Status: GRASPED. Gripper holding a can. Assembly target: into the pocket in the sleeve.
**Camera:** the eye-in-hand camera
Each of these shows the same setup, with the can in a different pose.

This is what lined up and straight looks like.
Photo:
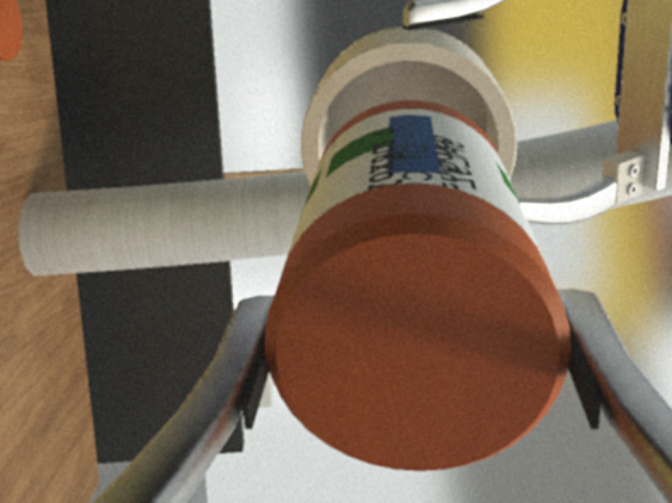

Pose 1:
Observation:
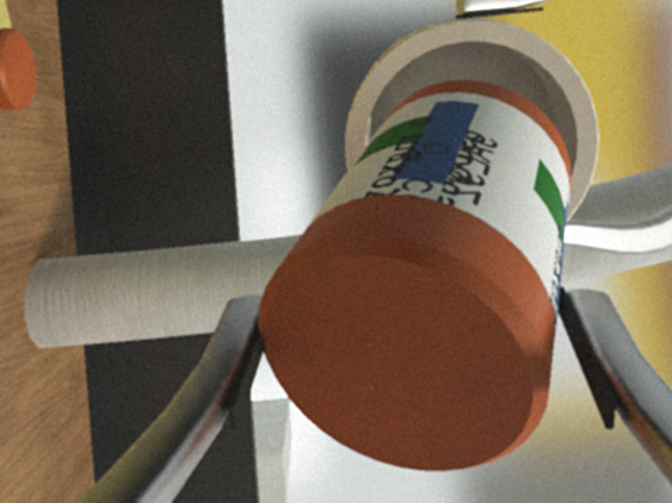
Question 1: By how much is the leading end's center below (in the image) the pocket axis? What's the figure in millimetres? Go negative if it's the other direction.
3.4
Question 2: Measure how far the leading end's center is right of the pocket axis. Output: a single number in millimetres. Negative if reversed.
-0.6
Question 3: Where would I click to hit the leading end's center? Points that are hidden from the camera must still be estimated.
[469, 168]
